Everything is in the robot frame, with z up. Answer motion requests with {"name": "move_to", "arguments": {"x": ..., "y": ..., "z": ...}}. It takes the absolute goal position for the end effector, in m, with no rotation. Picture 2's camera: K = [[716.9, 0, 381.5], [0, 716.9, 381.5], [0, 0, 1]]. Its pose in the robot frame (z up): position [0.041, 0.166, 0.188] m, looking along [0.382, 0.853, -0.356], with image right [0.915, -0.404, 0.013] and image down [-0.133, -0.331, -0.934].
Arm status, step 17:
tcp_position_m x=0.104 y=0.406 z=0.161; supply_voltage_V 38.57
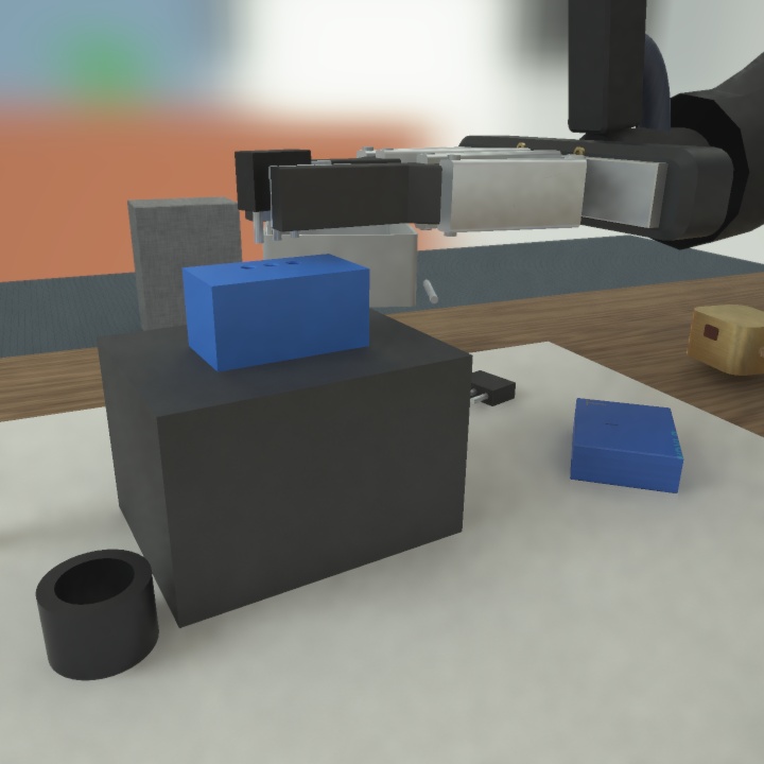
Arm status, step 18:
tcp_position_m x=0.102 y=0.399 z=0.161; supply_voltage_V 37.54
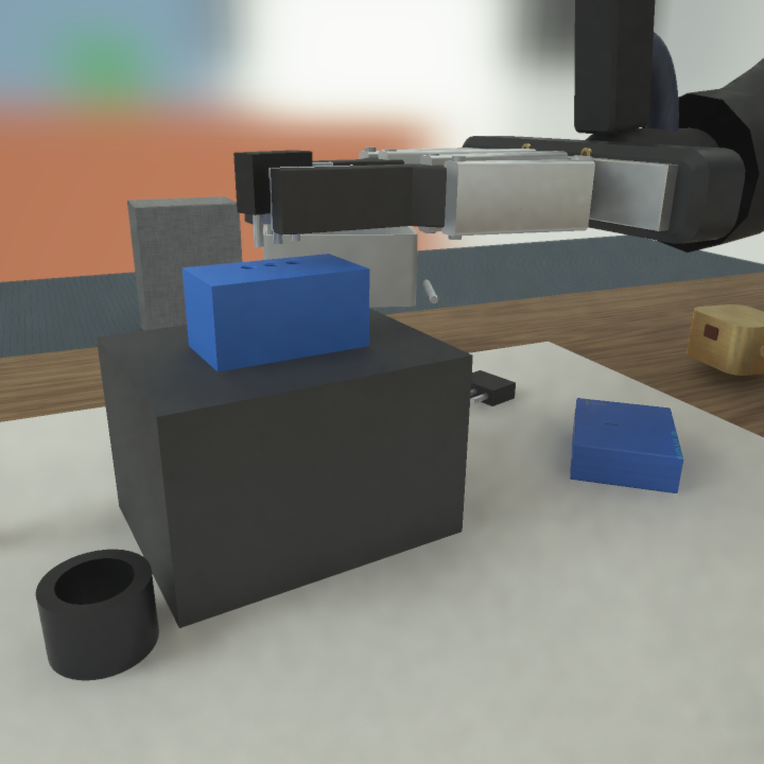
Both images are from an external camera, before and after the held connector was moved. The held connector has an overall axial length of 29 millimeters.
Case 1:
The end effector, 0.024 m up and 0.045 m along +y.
{"name": "move_to", "arguments": {"x": 0.102, "y": 0.444, "z": 0.185}}
